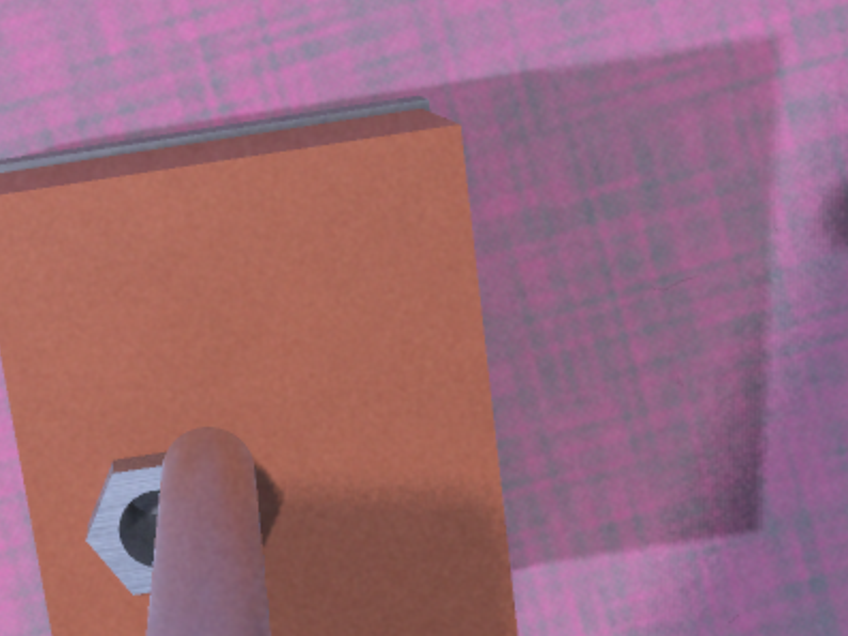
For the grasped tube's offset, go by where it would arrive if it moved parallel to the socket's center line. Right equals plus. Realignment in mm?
-6.9 mm
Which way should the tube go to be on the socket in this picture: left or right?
left
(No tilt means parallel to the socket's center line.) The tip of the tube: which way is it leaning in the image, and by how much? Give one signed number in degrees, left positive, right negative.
-1.7°
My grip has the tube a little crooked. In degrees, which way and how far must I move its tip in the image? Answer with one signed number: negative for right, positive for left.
1.7°
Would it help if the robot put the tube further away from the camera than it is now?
Yes
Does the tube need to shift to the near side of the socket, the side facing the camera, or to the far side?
far
